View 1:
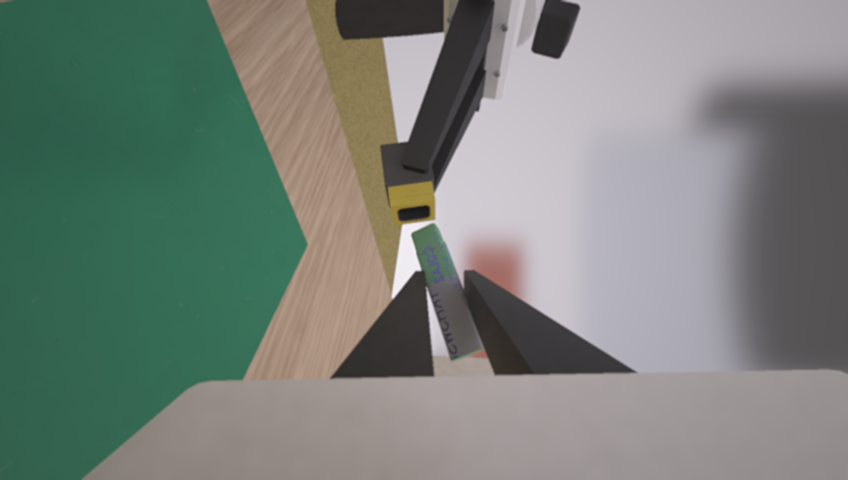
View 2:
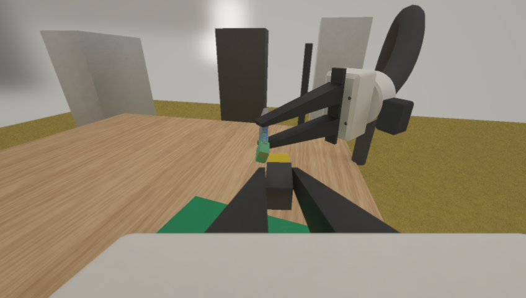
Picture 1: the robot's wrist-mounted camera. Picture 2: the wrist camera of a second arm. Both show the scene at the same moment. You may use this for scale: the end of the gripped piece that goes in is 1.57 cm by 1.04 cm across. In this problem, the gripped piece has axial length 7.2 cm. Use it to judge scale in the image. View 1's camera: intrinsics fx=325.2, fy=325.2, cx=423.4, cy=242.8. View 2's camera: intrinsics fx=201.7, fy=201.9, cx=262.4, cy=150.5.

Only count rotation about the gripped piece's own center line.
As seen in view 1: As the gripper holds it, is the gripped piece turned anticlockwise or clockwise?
anticlockwise
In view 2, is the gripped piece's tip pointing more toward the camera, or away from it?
toward
